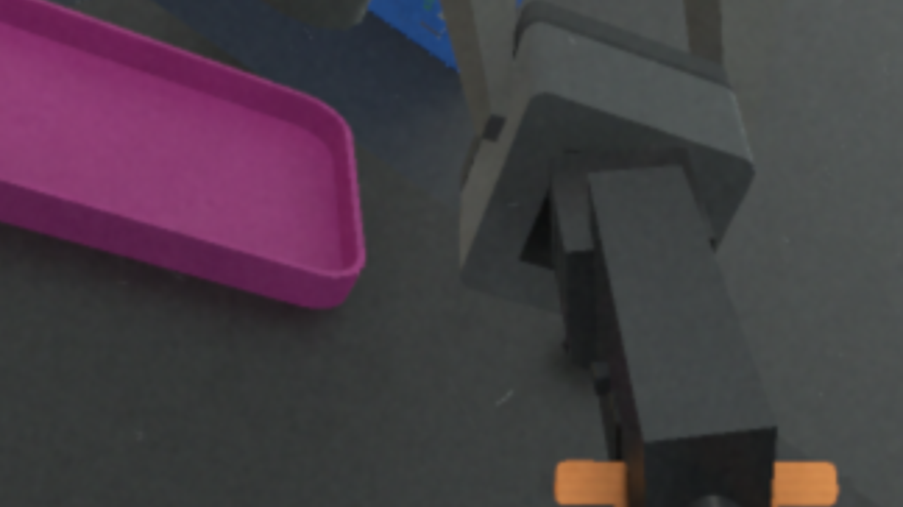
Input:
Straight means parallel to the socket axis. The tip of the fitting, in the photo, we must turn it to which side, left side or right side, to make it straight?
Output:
right

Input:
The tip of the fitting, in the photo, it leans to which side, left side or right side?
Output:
left

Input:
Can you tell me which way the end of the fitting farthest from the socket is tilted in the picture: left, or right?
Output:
Right

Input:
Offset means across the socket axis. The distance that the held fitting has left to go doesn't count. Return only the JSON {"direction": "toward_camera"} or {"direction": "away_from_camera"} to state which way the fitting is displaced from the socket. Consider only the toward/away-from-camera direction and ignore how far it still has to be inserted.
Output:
{"direction": "toward_camera"}

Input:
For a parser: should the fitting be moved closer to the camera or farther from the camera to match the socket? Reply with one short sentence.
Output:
It should be moved farther from the camera.

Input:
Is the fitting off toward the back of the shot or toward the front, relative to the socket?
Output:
Toward the front

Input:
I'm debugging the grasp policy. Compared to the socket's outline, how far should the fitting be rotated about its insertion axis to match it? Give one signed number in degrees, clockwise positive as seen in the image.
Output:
23°

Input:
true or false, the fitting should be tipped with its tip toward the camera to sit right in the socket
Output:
false

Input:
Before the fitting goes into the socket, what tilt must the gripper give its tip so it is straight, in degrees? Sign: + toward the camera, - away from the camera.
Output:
-4°

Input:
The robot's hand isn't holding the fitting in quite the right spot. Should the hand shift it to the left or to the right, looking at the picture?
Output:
It should shift it to the left.
